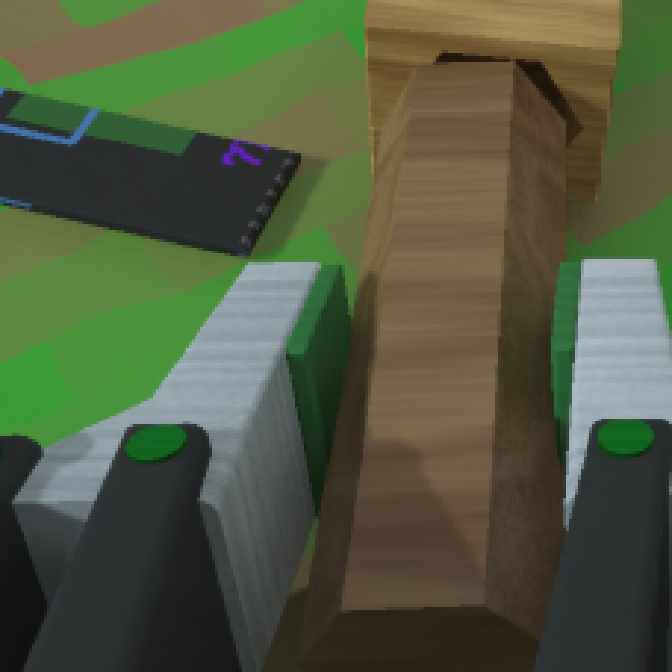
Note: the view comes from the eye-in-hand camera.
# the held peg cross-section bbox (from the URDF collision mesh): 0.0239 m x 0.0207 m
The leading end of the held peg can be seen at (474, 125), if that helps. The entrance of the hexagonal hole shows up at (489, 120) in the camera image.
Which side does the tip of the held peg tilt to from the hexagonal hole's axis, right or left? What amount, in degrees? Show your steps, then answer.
Tip at (474, 125)
50 mm back along its center line: (447, 449)
If it were straight, that would be at (434, 452)
The difference has a component of 12.5 px right
At about 9.87 px/mm, that's 12.5 / 9.87 = 1.3 mm
Its back end leans asin(1.3 / 50) = 1° that way, so its tip points left
Answer: left, 1°

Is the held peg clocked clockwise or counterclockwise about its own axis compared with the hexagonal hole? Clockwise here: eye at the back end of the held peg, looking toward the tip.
counterclockwise

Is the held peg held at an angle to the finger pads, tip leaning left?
yes

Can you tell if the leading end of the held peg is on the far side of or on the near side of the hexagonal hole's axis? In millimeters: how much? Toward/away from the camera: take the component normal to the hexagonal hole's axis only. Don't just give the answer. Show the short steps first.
Tip at (474, 125), hexagonal hole at (489, 120)
Gap along the axis ≈ 0.5 mm
Pushed straight in, it lands at (474, 123)
Its miss has a component of 4.0 px to the far side
Scale that way ≈ 5.71 px/mm
Offset = 4.0 / 5.71 = 0.7 mm
Answer: far side, 0.7 mm

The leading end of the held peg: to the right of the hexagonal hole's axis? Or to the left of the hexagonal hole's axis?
left

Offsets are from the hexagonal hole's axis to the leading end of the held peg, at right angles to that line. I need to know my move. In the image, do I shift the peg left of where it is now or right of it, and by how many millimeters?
Right of it, 1.8 mm
